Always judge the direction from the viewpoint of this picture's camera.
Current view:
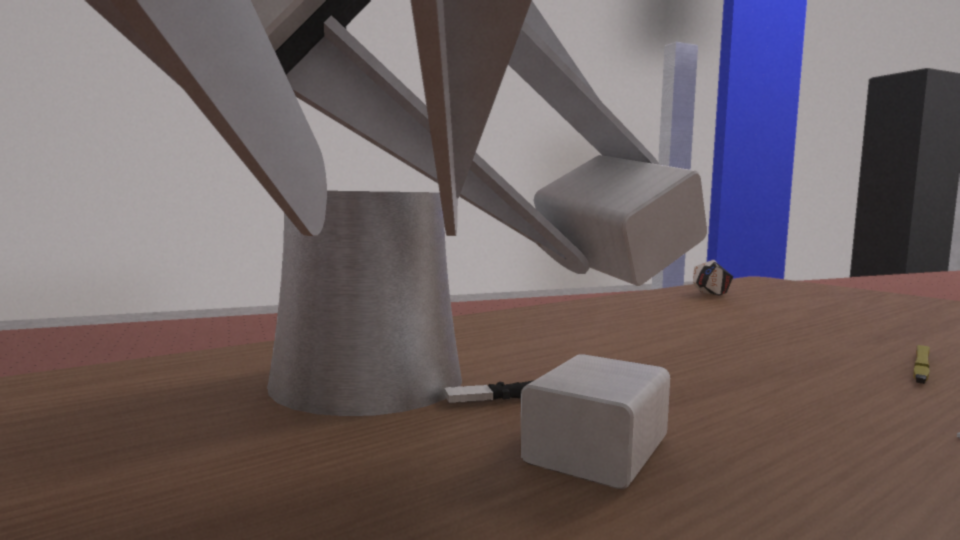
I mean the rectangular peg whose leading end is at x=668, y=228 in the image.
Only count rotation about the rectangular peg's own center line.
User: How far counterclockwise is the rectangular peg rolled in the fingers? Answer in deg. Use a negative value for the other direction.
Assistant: -21
